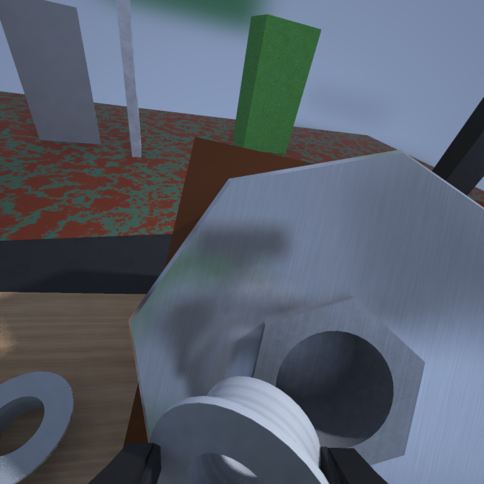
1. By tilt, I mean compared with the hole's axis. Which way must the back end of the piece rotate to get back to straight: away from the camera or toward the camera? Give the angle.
Toward the camera, 1.6°

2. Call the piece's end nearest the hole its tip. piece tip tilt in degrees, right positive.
24.6

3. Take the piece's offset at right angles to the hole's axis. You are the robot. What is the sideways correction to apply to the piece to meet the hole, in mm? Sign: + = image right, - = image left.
+27 mm

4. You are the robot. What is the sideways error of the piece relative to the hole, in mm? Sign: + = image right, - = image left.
-27 mm

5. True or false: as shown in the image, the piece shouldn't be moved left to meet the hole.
True
